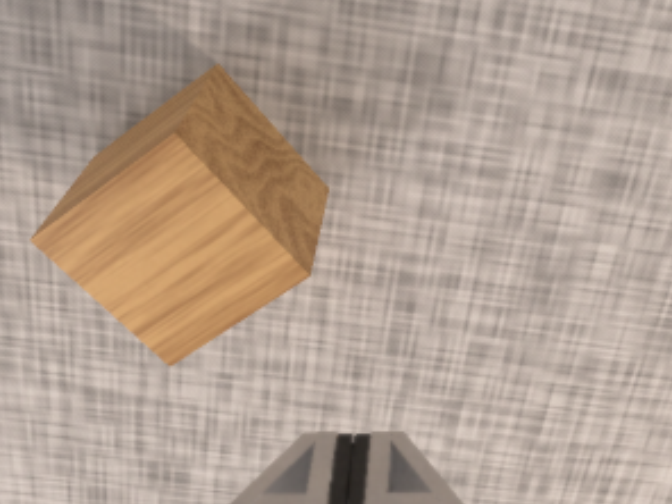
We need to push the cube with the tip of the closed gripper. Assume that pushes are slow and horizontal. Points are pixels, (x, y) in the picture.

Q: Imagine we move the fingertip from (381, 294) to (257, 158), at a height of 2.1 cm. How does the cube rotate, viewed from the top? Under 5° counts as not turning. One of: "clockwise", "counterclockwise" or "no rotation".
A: counterclockwise
